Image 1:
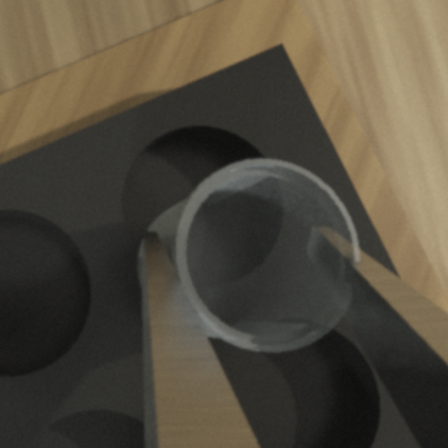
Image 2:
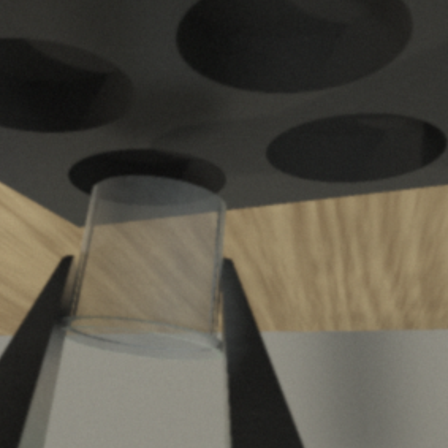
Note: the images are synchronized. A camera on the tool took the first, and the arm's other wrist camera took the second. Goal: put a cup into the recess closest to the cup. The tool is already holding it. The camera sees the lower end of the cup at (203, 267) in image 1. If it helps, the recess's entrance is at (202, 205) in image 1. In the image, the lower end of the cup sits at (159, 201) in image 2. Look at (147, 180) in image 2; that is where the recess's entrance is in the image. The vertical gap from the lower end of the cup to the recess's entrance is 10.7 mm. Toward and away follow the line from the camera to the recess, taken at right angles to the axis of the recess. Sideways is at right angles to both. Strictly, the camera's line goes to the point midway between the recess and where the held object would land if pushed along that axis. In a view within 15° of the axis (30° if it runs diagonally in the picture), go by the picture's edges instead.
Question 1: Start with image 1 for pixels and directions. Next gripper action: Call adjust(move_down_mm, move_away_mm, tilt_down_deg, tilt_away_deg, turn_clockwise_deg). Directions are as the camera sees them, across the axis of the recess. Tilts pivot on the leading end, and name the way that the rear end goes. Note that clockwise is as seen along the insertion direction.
adjust(-12.9, 9.1, -2, -5, 0)

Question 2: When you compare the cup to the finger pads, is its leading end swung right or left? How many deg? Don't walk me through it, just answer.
6 degrees left

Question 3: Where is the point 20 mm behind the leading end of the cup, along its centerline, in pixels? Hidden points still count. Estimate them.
(243, 259)

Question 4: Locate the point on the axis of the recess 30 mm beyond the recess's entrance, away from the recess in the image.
(245, 180)

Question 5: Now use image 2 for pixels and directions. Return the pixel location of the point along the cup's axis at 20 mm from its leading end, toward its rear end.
(146, 292)

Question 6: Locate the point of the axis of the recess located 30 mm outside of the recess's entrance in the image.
(142, 304)

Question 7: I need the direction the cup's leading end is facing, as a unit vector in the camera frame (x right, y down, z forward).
[0.13, -0.90, 0.42]

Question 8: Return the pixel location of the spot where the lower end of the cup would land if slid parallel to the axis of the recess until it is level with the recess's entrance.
(160, 155)

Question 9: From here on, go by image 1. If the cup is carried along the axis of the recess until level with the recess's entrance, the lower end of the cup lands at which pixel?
(190, 270)
